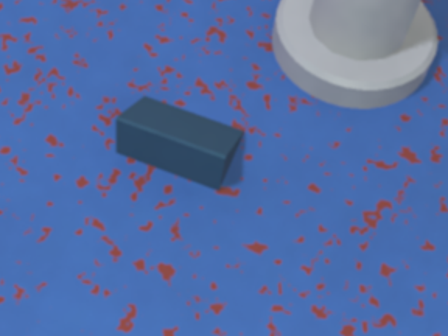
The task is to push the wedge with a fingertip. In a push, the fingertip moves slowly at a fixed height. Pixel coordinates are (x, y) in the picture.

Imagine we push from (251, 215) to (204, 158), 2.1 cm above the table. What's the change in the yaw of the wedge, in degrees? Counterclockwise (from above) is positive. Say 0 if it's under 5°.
17
